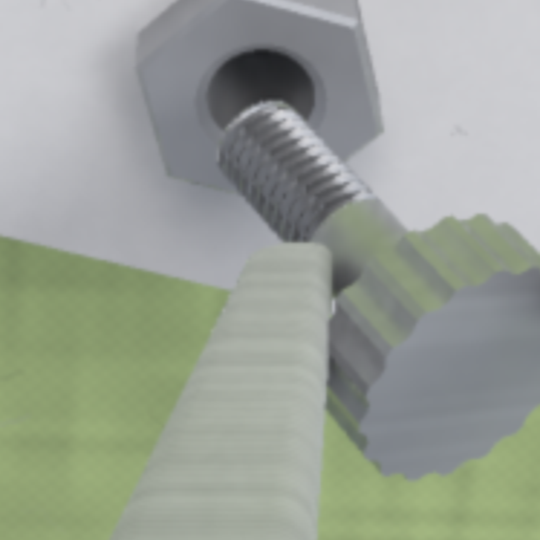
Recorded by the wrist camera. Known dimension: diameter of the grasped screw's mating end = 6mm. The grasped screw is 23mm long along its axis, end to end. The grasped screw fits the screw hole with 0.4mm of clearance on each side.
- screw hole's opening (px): (261, 102)
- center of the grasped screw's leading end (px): (256, 139)
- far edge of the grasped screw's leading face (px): (254, 176)
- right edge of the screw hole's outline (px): (315, 100)
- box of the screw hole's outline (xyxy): [207, 54, 315, 149]
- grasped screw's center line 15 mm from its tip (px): (390, 285)
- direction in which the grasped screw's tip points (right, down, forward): [-0.55, -0.53, 0.65]
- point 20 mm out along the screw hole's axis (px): (268, 281)
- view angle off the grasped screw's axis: 48°
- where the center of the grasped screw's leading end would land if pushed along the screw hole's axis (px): (255, 103)
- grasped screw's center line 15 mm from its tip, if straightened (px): (261, 277)

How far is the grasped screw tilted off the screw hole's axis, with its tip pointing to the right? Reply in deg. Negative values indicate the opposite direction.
-29

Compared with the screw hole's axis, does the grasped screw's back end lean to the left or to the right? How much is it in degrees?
29° right

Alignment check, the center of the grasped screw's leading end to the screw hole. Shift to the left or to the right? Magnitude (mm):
0.4 mm right

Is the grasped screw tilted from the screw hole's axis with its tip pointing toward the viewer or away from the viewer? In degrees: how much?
10° toward

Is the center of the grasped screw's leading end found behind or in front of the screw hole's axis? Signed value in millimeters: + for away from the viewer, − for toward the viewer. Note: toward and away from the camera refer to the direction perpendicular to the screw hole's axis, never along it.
0.0

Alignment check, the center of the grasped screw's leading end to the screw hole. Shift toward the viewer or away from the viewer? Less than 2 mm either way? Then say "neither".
neither
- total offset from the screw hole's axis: 0.4 mm
